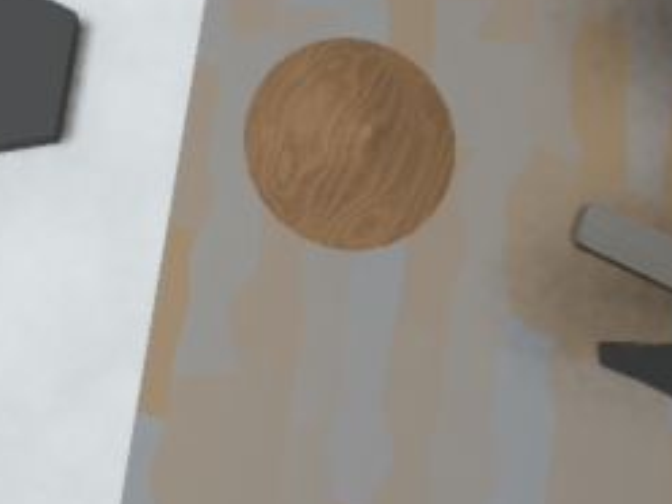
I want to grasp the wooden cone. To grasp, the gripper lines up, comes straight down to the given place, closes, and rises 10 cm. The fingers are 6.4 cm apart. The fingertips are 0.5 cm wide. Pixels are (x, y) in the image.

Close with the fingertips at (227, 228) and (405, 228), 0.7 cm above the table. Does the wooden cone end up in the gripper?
No.
